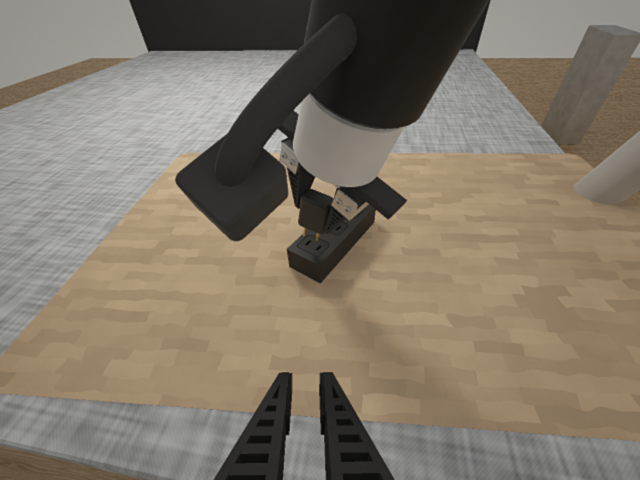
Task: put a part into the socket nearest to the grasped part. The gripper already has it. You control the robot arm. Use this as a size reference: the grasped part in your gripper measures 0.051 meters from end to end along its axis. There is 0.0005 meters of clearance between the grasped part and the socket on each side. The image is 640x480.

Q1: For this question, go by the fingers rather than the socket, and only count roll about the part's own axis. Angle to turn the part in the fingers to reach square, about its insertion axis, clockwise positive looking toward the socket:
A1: +18°
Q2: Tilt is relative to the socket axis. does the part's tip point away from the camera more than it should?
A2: yes
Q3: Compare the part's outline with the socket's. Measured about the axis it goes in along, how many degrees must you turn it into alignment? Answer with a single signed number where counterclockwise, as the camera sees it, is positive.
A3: -13 degrees
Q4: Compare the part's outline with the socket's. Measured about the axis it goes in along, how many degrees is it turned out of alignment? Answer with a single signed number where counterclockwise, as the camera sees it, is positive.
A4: +13 degrees
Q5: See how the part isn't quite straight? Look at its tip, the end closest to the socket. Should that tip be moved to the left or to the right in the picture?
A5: Right
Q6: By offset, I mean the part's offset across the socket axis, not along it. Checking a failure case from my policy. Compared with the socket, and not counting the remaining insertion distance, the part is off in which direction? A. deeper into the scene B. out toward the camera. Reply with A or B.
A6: B
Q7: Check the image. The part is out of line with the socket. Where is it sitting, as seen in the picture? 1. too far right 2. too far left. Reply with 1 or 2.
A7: 2
